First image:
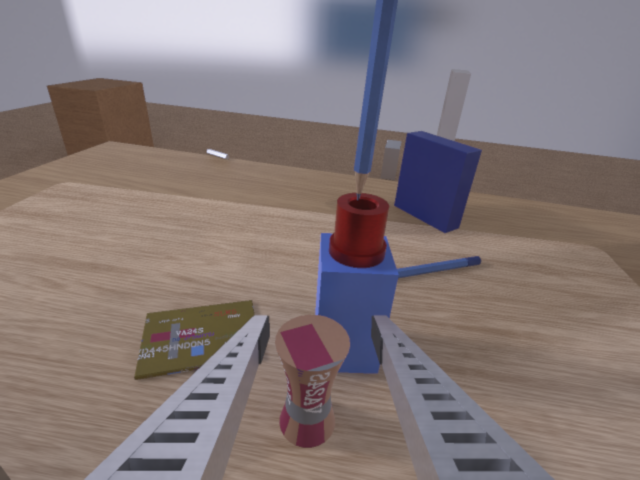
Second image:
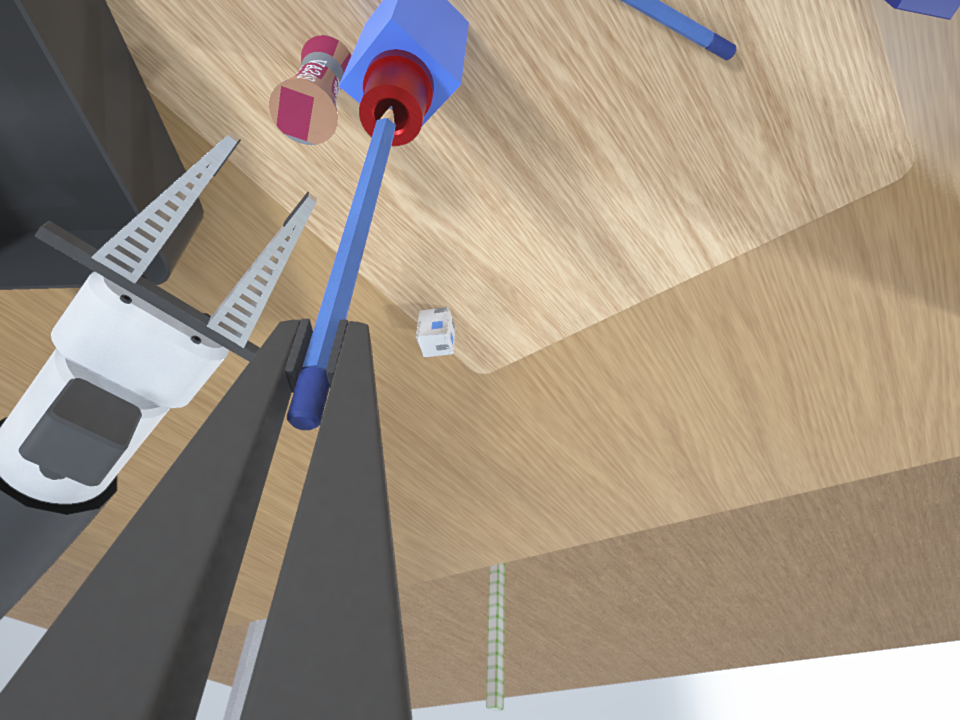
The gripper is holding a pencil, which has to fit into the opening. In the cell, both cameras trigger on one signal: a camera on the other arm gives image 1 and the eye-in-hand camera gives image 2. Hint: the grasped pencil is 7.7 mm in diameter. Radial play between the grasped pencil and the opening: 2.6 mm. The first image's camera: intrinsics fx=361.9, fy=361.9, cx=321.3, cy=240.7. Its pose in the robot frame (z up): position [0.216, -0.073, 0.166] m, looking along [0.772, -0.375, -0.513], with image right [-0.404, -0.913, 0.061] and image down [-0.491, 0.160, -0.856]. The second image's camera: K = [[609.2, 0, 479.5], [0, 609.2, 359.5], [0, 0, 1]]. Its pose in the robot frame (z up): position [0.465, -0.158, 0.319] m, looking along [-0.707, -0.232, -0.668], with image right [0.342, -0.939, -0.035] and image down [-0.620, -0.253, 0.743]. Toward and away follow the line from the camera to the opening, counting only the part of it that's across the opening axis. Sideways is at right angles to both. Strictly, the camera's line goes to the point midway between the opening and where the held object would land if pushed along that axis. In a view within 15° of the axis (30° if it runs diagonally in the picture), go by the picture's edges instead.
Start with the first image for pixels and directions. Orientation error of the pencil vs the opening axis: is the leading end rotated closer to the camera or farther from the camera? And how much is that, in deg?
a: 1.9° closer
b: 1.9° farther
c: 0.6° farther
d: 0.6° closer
b
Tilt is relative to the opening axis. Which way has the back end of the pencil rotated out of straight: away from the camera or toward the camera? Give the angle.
Toward the camera, 1.9°
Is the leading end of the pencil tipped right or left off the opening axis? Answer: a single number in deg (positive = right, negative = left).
-1.3
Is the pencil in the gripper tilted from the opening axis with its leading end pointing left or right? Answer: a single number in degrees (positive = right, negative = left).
-1.3
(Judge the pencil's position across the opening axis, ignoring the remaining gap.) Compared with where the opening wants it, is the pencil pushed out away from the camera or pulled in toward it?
Pushed out
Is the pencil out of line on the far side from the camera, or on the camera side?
On the far side from the camera, 2.8 mm.
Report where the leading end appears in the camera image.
(357, 199)
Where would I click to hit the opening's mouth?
(363, 203)
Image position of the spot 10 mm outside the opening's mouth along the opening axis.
(365, 182)
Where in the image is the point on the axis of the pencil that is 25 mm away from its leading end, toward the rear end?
(365, 148)
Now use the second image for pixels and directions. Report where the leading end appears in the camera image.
(391, 107)
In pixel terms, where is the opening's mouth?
(390, 116)
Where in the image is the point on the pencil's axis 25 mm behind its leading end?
(381, 143)
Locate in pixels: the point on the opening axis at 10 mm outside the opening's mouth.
(387, 129)
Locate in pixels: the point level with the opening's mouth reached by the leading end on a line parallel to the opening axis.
(391, 107)
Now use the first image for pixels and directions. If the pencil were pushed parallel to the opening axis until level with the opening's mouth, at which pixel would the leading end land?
(357, 199)
